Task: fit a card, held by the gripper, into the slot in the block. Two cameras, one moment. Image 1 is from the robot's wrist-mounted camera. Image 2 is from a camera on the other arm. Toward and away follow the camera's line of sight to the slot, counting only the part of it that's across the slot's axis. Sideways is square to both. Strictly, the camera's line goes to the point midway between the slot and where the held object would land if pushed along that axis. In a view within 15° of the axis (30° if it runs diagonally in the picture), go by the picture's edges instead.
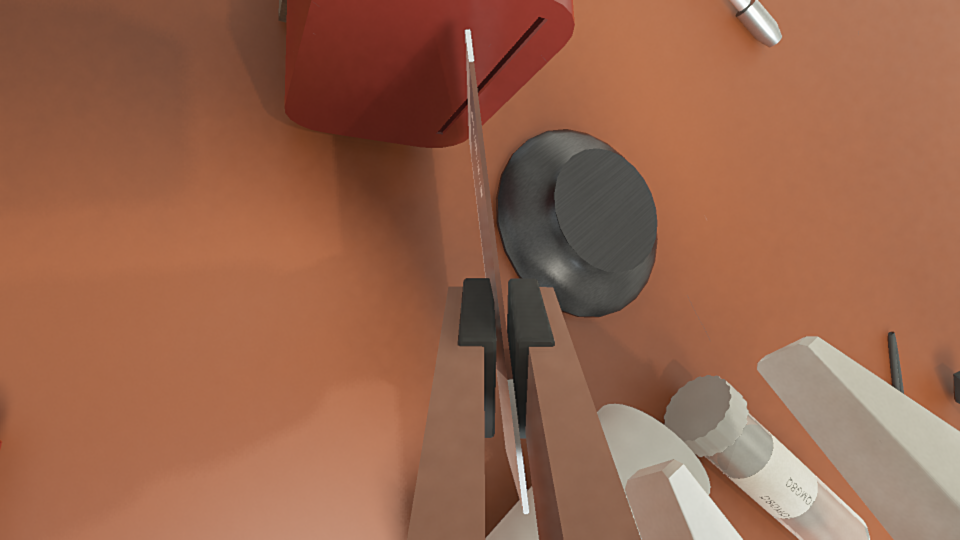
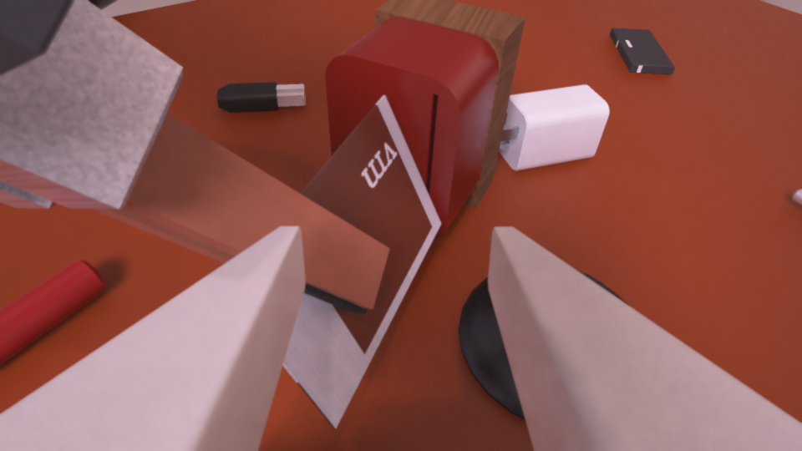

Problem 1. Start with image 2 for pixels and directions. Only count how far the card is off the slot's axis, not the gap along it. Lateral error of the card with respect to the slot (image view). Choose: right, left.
Left
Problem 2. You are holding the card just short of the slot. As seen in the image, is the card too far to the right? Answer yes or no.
No
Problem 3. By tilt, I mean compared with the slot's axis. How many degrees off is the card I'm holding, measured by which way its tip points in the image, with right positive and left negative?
-4.7°
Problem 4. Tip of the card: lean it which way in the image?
Right
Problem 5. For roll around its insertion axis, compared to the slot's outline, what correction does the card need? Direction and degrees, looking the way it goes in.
Clockwise 25.6°
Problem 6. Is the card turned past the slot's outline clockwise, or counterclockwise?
counterclockwise
